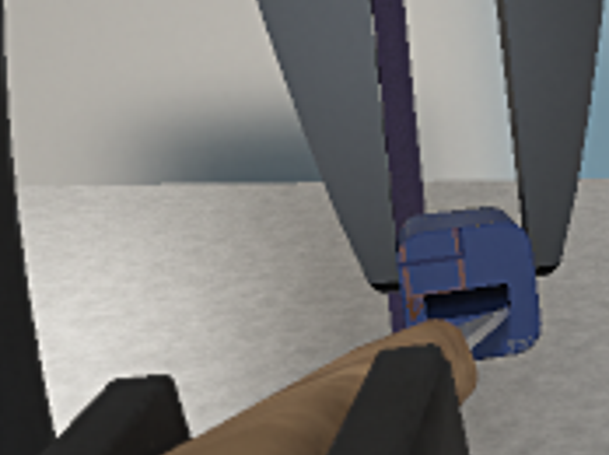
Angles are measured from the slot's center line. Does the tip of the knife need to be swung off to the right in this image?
No.
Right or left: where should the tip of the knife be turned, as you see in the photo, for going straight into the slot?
left
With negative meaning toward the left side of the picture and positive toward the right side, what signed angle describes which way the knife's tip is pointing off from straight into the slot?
+14°
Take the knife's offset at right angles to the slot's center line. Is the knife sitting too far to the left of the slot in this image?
No
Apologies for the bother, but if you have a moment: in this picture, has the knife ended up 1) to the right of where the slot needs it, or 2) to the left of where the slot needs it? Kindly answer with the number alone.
1
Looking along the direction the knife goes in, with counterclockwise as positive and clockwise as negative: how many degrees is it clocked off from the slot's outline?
15°
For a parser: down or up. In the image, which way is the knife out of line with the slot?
down
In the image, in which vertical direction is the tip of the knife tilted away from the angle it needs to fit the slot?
Down
